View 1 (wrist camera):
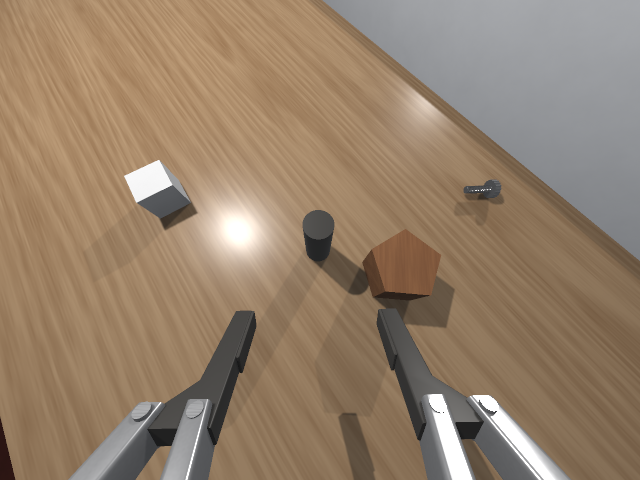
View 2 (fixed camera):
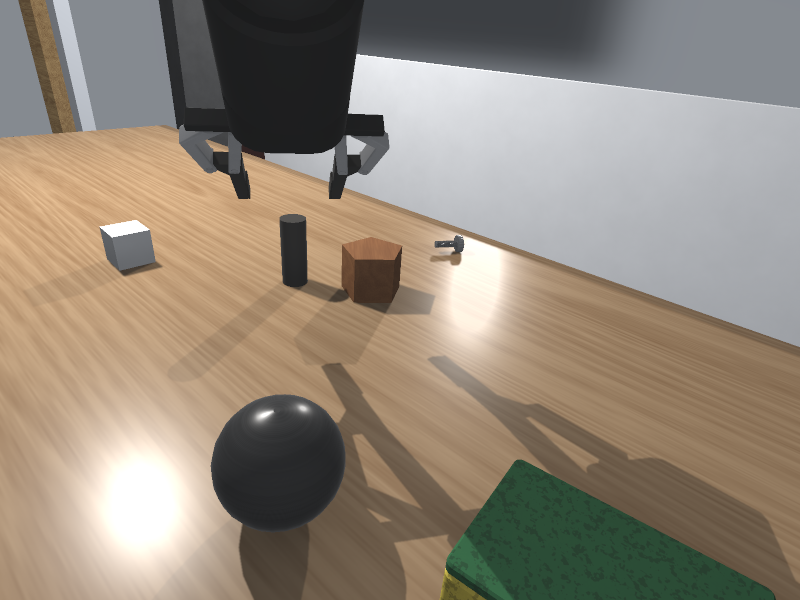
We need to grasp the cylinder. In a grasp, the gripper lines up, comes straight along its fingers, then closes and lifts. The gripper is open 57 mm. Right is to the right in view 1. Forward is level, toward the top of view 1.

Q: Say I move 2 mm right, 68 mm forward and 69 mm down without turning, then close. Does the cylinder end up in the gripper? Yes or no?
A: Yes

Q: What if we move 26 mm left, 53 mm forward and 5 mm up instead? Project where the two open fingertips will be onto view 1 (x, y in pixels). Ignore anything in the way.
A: (213, 211) and (322, 211)

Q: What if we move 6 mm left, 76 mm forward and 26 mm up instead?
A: (243, 147) and (364, 147)
